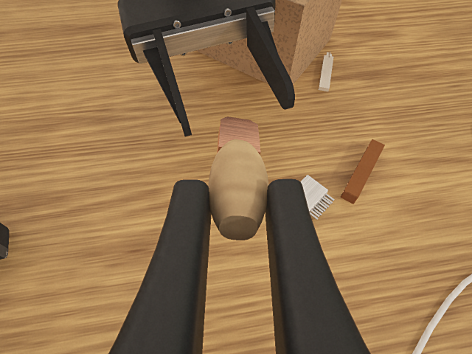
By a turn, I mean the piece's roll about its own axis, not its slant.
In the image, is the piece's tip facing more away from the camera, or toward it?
away

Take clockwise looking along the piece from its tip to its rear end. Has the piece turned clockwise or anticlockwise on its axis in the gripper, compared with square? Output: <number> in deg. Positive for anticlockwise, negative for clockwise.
10
